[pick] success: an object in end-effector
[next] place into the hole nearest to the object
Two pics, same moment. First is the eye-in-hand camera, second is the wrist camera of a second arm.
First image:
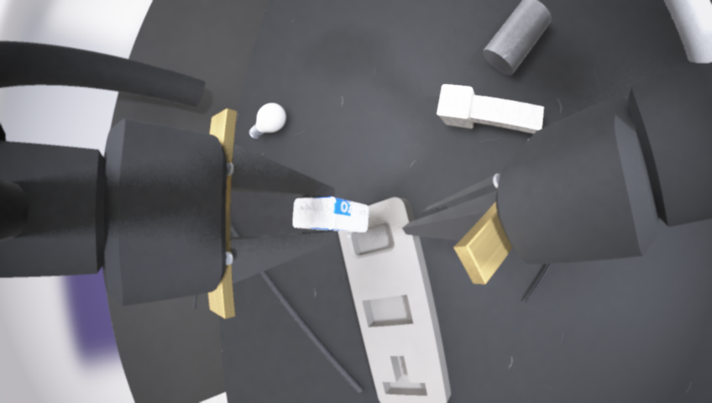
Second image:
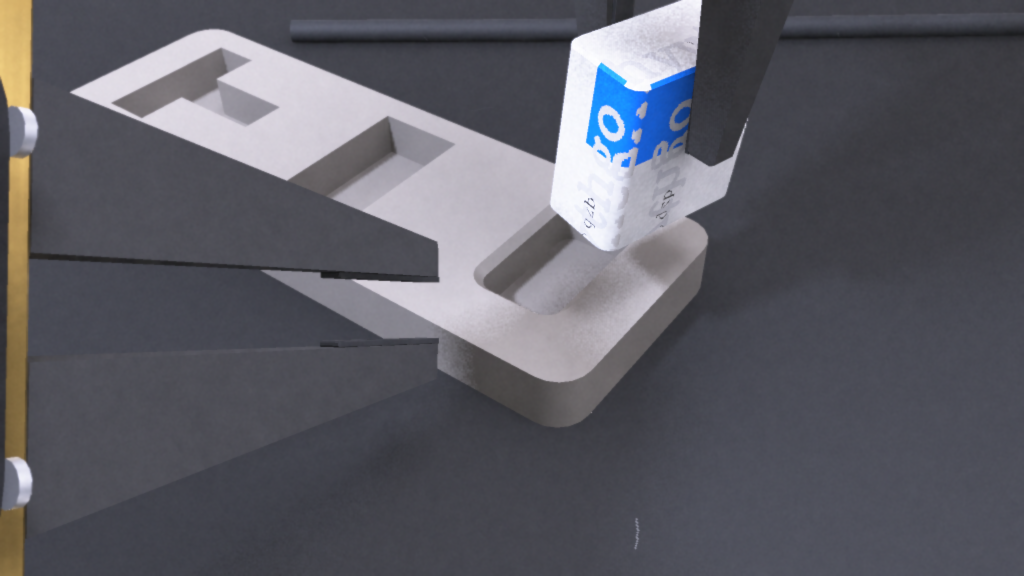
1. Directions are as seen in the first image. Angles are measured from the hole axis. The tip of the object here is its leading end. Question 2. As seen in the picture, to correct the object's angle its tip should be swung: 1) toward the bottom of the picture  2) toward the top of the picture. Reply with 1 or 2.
2
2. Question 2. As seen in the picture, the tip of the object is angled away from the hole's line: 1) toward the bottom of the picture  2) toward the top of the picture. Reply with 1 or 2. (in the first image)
1
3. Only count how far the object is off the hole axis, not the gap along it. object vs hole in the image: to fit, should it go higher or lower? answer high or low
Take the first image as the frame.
low
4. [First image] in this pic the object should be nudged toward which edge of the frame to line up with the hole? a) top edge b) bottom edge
b
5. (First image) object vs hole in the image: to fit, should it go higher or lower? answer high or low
low
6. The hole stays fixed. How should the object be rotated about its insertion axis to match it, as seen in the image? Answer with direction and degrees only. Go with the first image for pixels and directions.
counterclockwise 16 degrees
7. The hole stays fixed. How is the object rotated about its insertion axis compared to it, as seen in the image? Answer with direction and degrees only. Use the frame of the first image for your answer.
clockwise 16 degrees
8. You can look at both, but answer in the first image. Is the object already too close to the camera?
No
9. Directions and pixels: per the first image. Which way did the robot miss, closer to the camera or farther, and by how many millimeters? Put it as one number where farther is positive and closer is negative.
+4.1 mm
